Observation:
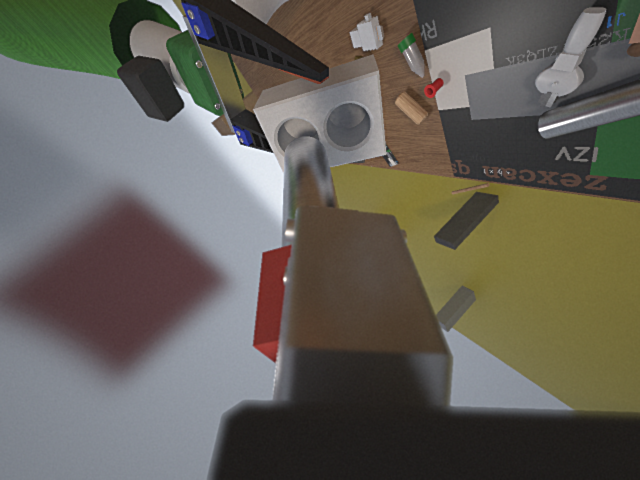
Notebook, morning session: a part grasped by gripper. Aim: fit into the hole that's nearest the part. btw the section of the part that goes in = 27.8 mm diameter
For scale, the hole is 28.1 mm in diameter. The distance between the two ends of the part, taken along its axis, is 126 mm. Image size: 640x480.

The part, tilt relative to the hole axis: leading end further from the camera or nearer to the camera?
further

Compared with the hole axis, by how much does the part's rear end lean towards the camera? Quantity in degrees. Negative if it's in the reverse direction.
7

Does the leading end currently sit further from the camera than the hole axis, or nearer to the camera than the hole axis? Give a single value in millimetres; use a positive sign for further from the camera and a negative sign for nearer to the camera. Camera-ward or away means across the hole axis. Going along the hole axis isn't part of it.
4

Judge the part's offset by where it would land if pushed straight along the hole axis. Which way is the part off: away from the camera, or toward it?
away

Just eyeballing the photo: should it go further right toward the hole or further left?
It should go further left.

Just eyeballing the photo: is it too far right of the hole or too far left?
It's too far right.

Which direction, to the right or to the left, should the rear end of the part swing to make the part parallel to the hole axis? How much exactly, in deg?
left, 6°

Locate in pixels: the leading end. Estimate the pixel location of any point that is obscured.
[305, 156]

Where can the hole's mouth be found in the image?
[297, 141]

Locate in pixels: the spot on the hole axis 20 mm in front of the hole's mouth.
[294, 157]

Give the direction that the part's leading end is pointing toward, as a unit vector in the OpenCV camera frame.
[-0.09, -0.71, 0.70]

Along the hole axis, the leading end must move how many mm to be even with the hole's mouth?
9 mm

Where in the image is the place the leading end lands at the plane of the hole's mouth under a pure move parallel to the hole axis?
[306, 148]
